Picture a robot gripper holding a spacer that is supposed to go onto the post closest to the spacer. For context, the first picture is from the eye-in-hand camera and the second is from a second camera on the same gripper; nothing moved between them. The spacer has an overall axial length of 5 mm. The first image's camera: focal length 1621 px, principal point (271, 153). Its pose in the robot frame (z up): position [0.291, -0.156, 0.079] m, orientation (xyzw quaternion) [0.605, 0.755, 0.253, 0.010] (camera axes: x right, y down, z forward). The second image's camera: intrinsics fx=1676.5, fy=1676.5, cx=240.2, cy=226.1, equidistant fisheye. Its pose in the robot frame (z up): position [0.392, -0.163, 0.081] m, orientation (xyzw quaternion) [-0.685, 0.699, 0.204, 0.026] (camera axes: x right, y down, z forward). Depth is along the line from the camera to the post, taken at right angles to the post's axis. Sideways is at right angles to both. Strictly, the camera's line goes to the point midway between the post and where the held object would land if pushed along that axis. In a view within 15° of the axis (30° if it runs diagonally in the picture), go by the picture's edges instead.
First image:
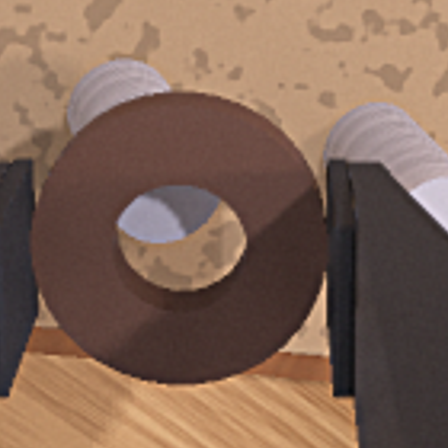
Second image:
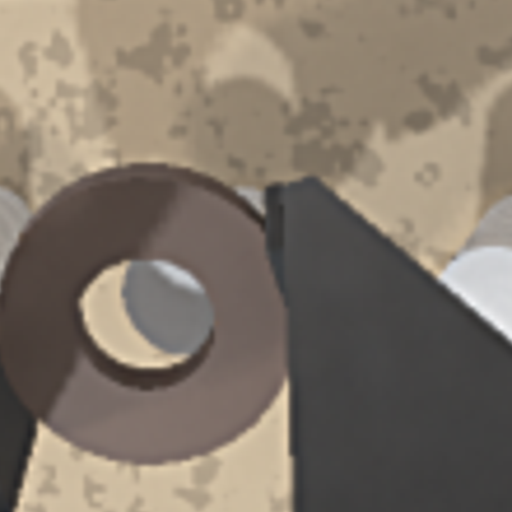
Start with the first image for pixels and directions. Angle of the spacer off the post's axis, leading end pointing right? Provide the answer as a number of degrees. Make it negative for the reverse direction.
12
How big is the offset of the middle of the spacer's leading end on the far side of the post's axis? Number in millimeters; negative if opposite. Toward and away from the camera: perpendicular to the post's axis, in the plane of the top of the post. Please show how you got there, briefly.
The first image: leading end at (182, 229), post at (165, 189)
The second image: leading end at (149, 305), post at (178, 298)
Let g be the gap along the axis, d the offset away from the first image's camera, and s the offset to the right in the first image
s ≈ -0.5 mm
In the first image it looks 4.1 mm out along the axis: 0.47 g + 0.88 d = 4.1
In the second image it looks -1.2 mm across the axis (down is positive): -1.0 d + 0.04 s = -1.2
Solving: g = 6.5 mm, d = 1.2 mm
=> 1.2
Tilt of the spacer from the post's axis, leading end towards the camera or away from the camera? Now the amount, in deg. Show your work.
Leading end at (182, 229)
10 mm back along its center line: (176, 267)
If it were straight, that would be at (209, 278)
The difference has a component of 23.2 px towards the camera
At about 9.66 px/mm, that's 23.2 / 9.66 = 2.4 mm
Its rear end leans asin(2.4 / 10) = 14° that way, so its leading end points away from the camera
=> 14 degrees away
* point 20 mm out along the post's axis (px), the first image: (219, 284)
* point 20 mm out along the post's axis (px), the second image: (95, 366)
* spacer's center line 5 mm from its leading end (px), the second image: (146, 324)
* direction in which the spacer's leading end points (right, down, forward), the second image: [0.00, -0.29, 0.96]
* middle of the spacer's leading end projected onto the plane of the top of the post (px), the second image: (173, 285)
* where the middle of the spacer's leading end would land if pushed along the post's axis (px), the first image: (166, 201)
